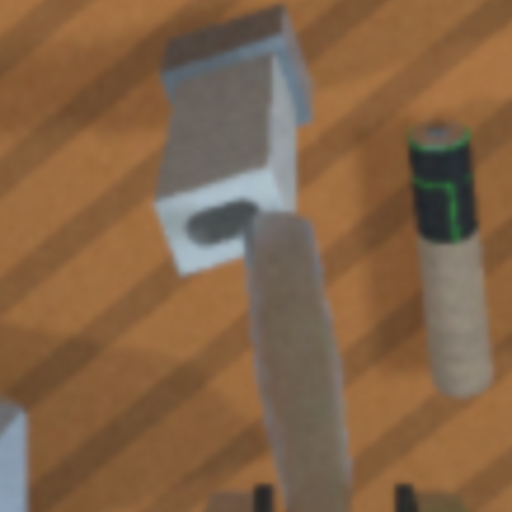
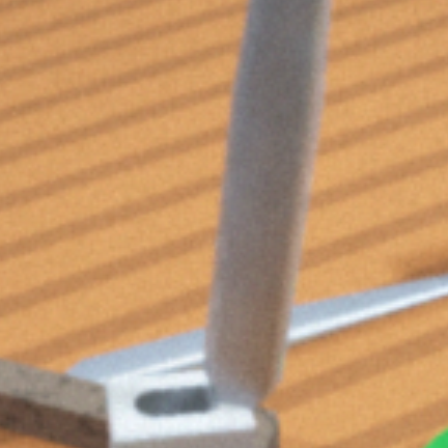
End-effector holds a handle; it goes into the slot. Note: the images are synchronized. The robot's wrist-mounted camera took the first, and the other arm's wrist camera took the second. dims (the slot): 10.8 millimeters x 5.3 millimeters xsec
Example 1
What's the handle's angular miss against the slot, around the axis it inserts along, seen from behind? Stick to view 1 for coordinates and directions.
19 degrees clockwise

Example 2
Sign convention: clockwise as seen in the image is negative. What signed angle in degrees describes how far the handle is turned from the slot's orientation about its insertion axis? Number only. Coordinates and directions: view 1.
-19

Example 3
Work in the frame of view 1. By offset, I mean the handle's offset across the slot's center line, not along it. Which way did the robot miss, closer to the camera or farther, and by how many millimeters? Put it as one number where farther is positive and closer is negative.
-1.3 mm

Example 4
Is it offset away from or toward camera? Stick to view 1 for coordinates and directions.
Toward

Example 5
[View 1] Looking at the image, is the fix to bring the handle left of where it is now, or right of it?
The fix is to bring it left.

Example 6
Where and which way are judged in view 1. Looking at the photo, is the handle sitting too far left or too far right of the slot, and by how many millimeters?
Too far right, 7.0 mm

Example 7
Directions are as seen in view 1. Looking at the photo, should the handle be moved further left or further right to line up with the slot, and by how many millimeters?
Further left, 7.0 mm

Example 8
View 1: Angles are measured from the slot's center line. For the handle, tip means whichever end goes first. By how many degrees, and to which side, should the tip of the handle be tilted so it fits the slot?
4° to the right

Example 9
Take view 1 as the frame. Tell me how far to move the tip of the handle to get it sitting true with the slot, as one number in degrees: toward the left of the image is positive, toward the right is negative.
-4°

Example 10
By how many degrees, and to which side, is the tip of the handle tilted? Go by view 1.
4° to the left

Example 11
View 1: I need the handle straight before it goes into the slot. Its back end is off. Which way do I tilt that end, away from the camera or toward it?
Away from the camera.

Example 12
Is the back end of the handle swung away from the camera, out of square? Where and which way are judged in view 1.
No

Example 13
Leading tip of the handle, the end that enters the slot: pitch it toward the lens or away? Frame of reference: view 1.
Toward the lens
